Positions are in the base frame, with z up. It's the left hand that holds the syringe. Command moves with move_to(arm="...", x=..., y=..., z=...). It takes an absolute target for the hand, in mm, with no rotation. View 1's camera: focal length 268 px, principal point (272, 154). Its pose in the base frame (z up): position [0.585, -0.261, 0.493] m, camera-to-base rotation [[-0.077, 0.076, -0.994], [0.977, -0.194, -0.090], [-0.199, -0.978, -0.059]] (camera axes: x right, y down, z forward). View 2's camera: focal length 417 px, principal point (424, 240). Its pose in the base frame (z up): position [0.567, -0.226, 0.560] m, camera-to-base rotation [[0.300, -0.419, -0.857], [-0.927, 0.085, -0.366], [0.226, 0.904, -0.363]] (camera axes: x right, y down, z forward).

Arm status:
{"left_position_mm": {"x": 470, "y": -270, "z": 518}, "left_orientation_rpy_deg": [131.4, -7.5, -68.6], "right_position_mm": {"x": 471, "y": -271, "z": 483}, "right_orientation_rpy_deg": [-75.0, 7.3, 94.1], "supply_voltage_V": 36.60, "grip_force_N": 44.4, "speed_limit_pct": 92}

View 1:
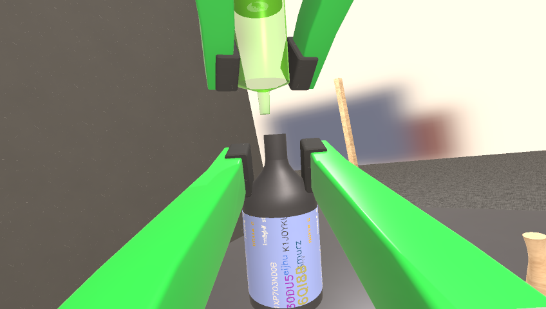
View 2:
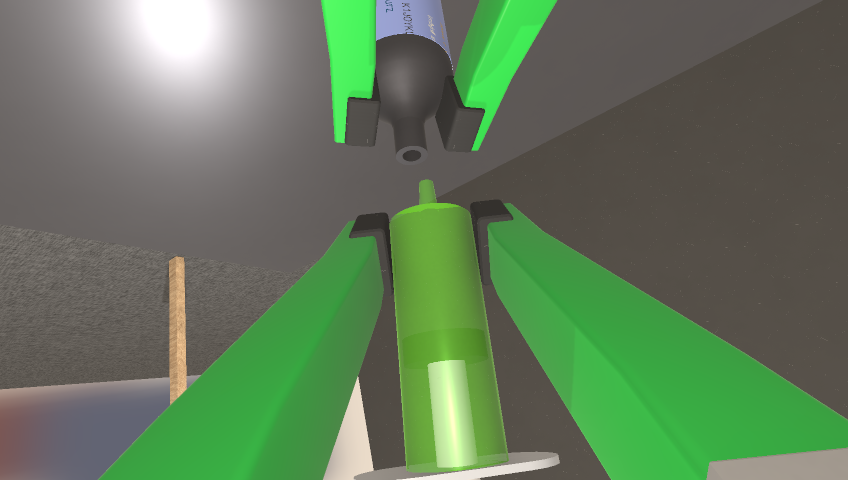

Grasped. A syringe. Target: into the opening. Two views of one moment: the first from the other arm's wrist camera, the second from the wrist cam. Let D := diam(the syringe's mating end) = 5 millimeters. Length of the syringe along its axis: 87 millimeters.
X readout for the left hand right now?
470 mm
